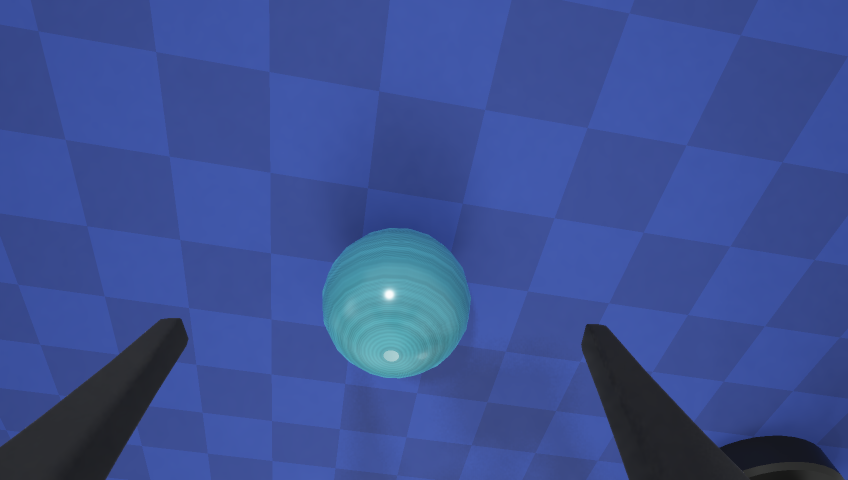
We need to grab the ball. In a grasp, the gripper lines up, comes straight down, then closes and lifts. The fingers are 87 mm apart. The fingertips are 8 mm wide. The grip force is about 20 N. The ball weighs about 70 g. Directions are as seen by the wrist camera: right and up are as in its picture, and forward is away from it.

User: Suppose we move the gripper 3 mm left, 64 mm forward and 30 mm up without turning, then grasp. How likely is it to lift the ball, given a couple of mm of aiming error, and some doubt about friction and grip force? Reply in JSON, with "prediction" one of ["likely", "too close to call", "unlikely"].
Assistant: {"prediction": "unlikely"}
